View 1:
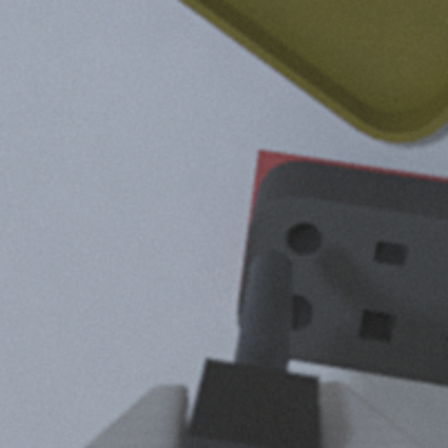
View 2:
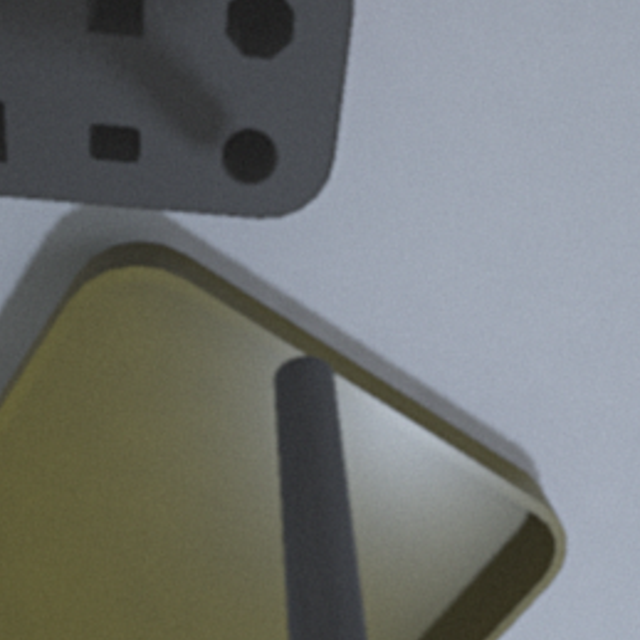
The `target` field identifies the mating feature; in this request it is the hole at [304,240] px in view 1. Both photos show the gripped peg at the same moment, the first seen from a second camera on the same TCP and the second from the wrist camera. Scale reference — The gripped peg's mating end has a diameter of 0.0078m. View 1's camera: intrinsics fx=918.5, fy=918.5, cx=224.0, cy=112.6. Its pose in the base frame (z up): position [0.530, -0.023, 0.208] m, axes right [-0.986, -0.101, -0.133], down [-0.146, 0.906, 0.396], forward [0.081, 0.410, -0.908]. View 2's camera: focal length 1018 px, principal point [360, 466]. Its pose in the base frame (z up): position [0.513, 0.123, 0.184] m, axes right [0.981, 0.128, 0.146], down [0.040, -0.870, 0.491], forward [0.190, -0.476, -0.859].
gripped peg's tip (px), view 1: [272, 271]
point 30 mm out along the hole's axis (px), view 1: [298, 305]
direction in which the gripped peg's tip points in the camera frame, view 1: [0.09, -0.16, 0.98]
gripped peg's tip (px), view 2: [304, 380]
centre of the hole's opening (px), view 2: [249, 156]
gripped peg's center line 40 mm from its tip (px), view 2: [327, 638]
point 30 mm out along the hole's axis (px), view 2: [259, 234]
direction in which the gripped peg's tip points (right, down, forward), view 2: [-0.10, -0.69, 0.72]
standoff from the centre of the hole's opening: 0.0430 m
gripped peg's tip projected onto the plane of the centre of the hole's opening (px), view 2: [280, 244]
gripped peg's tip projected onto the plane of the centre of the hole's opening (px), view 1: [286, 181]
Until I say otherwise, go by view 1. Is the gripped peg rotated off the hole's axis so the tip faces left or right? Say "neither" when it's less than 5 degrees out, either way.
neither
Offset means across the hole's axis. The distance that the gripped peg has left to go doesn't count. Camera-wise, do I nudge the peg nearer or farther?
farther
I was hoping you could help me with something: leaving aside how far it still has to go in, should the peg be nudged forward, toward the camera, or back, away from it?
back
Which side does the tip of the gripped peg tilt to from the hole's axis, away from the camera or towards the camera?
away
